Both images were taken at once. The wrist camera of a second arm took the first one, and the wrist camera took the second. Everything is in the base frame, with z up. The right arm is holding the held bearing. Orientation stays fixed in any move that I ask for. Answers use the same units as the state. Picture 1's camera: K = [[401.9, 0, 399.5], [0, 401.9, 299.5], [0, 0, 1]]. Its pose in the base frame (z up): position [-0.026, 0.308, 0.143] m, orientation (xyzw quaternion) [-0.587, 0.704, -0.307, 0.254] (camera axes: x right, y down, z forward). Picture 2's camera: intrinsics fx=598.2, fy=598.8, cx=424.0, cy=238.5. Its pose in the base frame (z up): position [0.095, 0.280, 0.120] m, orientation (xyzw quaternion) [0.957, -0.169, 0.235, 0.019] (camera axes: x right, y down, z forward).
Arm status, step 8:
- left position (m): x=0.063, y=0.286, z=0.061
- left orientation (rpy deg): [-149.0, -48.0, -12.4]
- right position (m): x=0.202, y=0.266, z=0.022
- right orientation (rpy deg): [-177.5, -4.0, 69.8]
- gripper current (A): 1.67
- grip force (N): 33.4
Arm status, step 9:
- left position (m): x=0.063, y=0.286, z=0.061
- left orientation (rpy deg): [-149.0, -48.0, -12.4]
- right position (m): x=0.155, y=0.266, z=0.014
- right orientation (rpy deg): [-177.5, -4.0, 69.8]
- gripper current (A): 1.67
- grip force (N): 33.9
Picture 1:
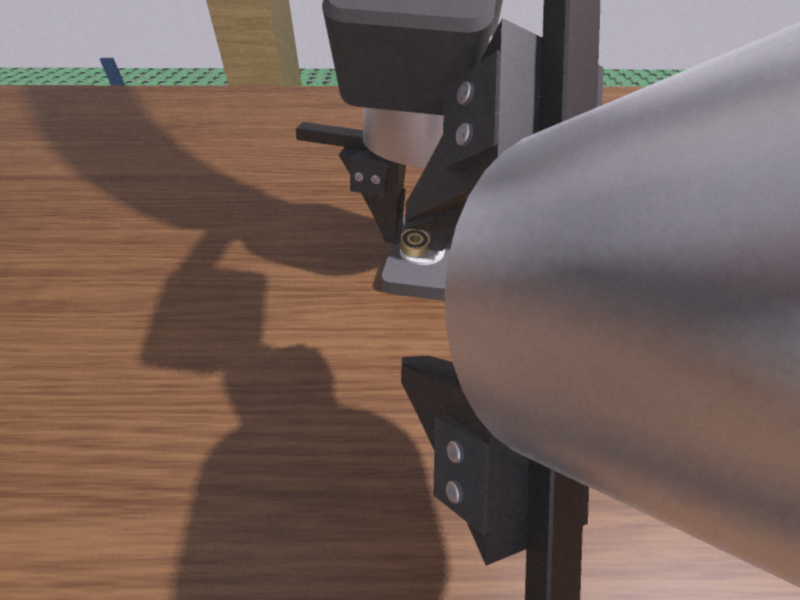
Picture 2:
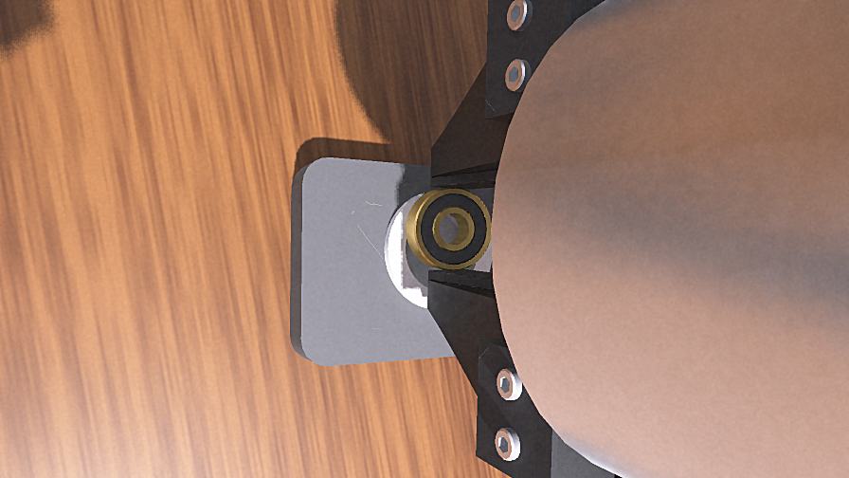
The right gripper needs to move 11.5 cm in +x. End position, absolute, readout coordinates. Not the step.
x=0.270, y=0.266, z=0.014
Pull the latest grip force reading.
33.9 N
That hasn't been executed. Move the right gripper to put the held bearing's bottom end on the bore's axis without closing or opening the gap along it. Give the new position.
x=0.154, y=0.262, z=0.014
